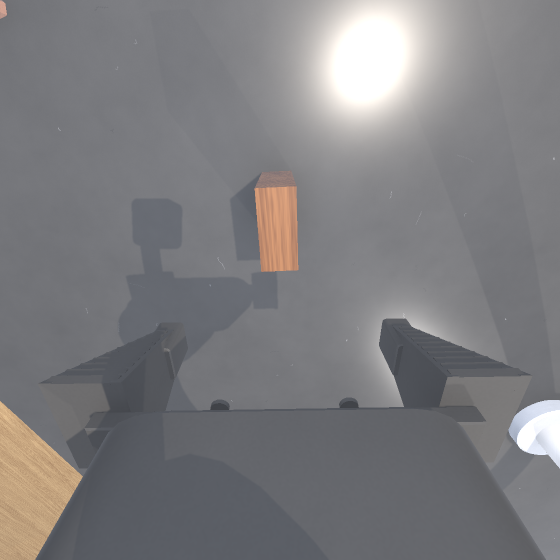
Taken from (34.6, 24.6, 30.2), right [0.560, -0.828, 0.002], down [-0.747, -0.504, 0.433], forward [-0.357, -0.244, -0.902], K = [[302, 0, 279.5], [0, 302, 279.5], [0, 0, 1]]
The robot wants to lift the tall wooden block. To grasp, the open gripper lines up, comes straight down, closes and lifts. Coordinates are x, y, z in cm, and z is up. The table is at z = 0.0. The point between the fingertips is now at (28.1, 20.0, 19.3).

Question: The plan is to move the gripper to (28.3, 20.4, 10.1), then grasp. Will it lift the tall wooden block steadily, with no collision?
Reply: No.
